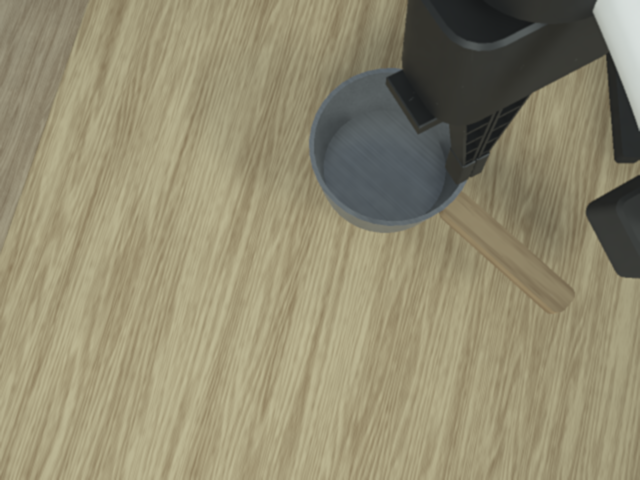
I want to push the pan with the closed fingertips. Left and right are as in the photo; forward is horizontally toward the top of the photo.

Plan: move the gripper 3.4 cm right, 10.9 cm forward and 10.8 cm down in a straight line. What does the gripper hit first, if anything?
Nothing
